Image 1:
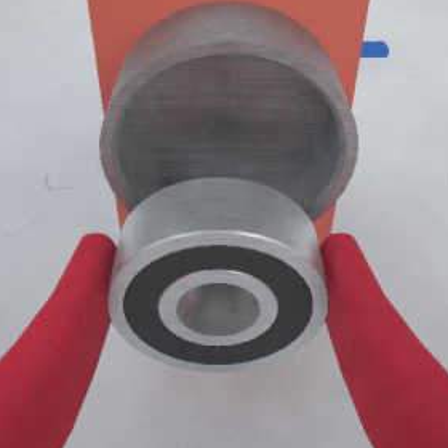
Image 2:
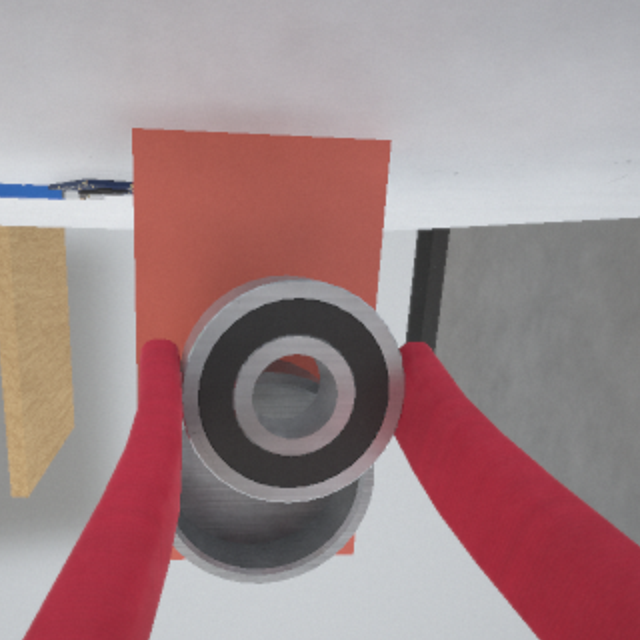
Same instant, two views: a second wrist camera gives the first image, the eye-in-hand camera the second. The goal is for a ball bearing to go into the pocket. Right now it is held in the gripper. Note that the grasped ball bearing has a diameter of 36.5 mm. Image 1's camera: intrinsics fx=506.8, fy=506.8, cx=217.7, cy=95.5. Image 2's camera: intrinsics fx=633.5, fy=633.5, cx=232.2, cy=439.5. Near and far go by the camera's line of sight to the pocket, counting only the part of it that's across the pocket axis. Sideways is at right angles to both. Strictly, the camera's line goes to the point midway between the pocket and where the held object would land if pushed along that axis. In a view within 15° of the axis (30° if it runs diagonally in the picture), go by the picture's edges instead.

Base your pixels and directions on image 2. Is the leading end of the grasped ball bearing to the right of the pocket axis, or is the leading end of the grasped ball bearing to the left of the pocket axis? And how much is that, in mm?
right, 12.1 mm
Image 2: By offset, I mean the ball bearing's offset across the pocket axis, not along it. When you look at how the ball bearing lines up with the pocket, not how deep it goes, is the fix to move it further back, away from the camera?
Yes
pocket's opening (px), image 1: (228, 158)
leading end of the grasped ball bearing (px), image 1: (218, 253)
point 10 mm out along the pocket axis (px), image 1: (229, 200)
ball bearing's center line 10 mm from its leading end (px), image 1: (218, 300)
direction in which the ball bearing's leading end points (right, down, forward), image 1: [0.00, -0.53, 0.85]
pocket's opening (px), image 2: (264, 483)
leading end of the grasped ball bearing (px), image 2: (281, 381)
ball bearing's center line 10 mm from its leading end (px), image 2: (292, 394)
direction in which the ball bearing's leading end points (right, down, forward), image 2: [-0.11, -0.30, 0.95]
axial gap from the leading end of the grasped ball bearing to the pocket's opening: 2.4 mm
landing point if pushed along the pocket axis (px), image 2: (279, 378)
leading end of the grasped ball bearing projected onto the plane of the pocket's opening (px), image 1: (218, 243)
